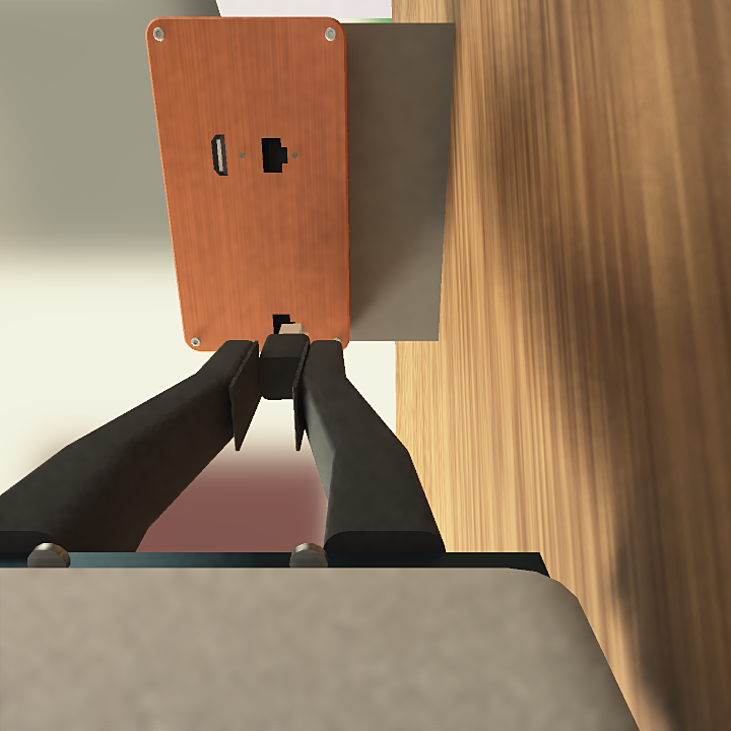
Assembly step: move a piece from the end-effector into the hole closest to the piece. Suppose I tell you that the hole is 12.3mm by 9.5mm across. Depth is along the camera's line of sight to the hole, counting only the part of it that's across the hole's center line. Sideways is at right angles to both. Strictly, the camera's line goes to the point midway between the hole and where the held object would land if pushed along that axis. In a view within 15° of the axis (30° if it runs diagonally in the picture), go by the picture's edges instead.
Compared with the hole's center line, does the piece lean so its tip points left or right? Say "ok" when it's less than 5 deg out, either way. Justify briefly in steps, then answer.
Tip at (292, 339)
30 mm back along its center line: (284, 371)
If it were straight, that would be at (280, 371)
The difference has a component of 3.8 px right
At about 3.35 px/mm, that's 3.8 / 3.35 = 1.1 mm
Its rear end leans asin(1.1 / 30) = 2° that way, so its tip points left
=> ok

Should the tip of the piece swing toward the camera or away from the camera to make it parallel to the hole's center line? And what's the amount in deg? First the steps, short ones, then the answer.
If it were straight, the piece would be seen about 20° from end-on
It's seen about 19° from end-on
Its rear end leans 20 - 19 = 1° toward the camera, so its tip points away from the camera
=> Toward, 1 deg

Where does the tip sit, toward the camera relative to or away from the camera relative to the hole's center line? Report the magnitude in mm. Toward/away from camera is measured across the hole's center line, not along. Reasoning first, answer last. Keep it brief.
Tip at (292, 339), hole at (282, 328)
Gap along the axis ≈ 40.3 mm
Pushed straight in, it lands at (304, 308)
Its miss has a component of 27.4 px toward the camera
Scale that way ≈ 2.25 px/mm
Offset = 27.4 / 2.25 = 12.2 mm
=> Toward, 12.2 mm

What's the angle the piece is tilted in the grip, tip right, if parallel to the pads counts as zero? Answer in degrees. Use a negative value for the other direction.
-2

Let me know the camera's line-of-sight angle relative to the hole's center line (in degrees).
20 deg

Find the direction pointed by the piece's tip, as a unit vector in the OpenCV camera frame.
[-0.04, -0.37, 0.93]
